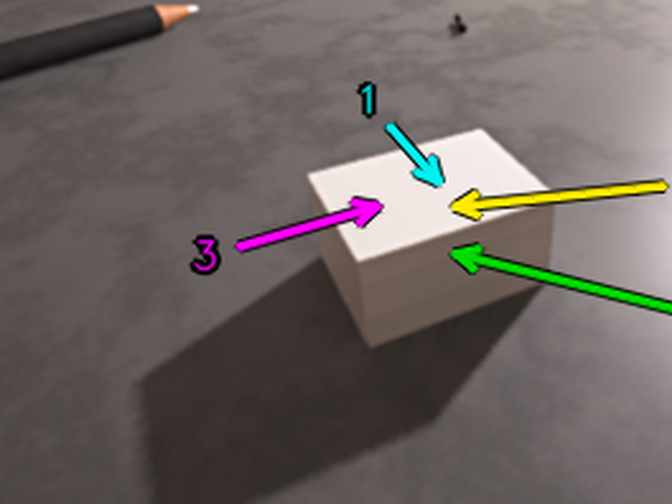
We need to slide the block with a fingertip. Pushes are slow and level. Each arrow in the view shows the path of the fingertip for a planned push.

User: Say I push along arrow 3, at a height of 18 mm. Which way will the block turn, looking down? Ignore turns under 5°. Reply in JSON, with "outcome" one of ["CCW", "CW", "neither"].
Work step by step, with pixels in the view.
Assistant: The push goes from [240, 246] to [376, 206].
In the view, it goes mostly right.
The center of mass is at [430, 228]. Projected to the push's height, it's at [429, 211].
The push's line passes above the center of mass.
Pushing right, above the center of mass, turns it clockwise.
Answer: {"outcome": "CW"}
